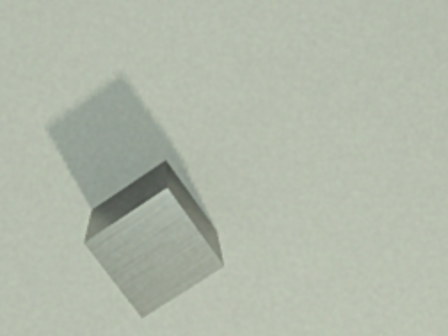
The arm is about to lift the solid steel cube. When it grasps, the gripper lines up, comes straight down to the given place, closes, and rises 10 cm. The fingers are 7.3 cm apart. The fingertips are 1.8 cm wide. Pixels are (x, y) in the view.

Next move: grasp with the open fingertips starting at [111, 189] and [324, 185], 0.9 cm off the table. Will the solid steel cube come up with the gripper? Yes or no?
No
